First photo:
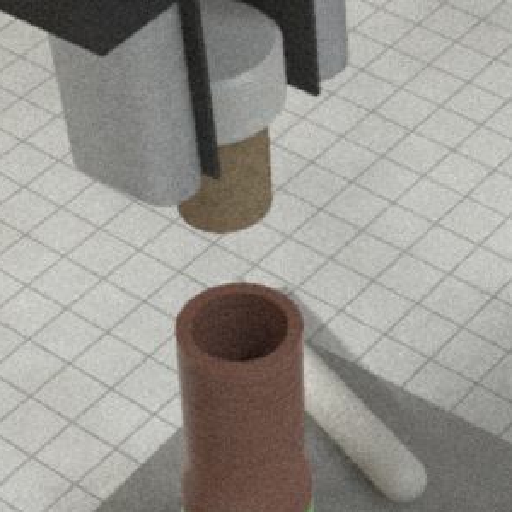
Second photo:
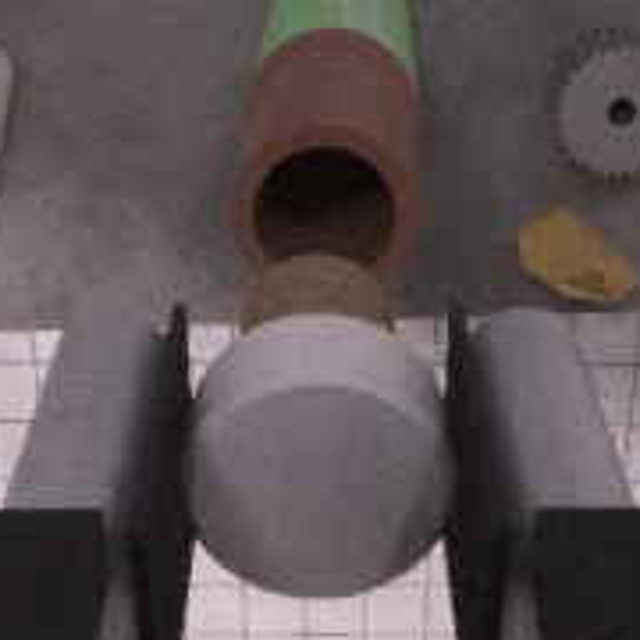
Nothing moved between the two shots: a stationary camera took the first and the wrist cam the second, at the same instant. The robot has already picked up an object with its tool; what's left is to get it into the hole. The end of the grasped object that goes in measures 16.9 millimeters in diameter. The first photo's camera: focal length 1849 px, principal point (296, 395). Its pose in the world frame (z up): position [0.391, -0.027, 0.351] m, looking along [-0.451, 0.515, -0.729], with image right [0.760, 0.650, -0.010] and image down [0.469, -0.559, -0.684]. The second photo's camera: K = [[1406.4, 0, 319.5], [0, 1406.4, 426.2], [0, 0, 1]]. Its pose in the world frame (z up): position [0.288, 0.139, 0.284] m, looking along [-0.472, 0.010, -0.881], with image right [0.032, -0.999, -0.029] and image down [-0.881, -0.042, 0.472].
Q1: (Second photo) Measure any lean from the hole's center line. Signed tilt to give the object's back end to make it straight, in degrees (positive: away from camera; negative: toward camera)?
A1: -3°

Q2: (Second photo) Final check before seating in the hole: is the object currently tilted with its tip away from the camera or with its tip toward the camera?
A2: It is tilted with its tip 3° toward the camera.

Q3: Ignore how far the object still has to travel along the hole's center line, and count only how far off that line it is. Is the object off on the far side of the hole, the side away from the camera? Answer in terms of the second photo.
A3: Yes
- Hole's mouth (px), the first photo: (239, 326)
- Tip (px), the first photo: (225, 201)
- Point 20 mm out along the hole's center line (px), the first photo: (235, 242)
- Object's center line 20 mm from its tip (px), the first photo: (213, 105)
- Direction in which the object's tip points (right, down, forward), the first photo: [0.07, 0.69, 0.72]
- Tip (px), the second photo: (317, 324)
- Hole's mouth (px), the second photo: (324, 216)
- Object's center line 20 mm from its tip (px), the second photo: (318, 421)
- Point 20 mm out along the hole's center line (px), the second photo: (319, 278)
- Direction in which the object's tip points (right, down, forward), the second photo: [0.00, -0.51, 0.86]
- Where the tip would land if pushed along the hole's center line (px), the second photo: (324, 230)
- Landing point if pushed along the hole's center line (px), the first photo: (231, 322)

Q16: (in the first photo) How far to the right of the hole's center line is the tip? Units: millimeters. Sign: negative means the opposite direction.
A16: -1

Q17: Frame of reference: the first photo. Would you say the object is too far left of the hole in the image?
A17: Yes
